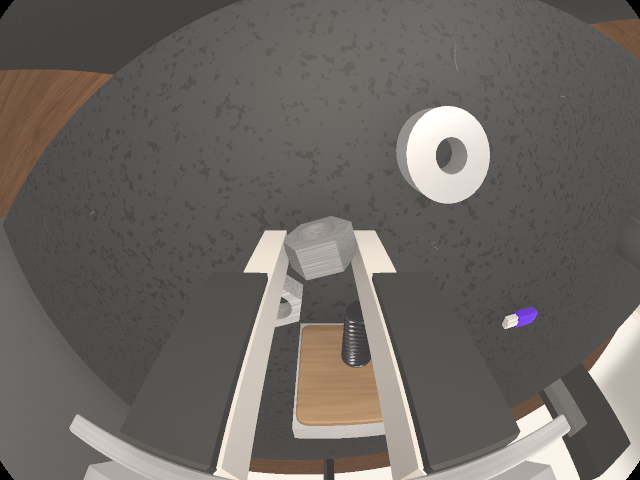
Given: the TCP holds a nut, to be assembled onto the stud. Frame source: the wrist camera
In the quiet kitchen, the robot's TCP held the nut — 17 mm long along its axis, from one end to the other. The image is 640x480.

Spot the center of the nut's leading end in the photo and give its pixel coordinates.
(324, 259)

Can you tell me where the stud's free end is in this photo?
(363, 310)

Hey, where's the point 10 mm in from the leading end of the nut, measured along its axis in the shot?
(319, 243)

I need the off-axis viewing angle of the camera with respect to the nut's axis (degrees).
61

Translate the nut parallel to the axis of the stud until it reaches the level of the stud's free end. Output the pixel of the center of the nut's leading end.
(324, 294)

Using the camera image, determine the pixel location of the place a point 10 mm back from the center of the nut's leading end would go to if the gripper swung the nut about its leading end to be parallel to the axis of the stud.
(324, 242)

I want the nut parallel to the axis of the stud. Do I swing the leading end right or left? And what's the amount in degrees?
16° left

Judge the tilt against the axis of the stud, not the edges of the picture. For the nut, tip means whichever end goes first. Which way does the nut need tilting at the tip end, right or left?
Left

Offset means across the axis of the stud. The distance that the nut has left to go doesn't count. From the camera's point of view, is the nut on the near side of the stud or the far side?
The far side.

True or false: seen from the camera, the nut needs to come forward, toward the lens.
True
